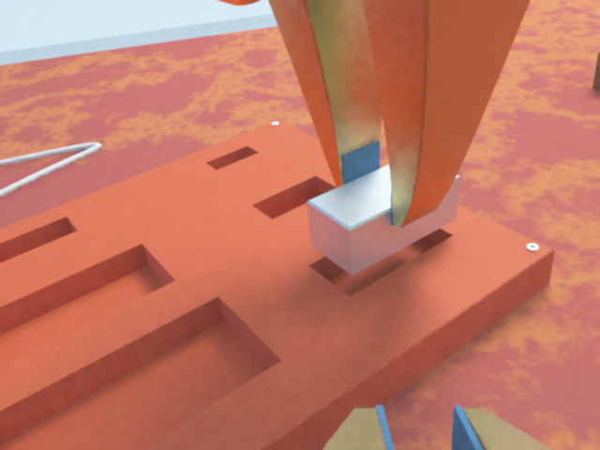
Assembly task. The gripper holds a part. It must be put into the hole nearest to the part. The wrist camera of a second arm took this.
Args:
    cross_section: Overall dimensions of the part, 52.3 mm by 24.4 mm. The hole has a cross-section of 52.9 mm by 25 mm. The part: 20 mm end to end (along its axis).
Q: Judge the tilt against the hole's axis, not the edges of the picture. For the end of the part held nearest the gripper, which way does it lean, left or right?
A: right

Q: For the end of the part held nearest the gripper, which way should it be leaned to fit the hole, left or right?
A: left

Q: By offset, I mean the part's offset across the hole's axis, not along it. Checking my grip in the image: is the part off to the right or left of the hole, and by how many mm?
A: Right, 1 mm

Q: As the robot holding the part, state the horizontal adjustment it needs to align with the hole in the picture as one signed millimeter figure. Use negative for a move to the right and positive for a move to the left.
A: +1 mm
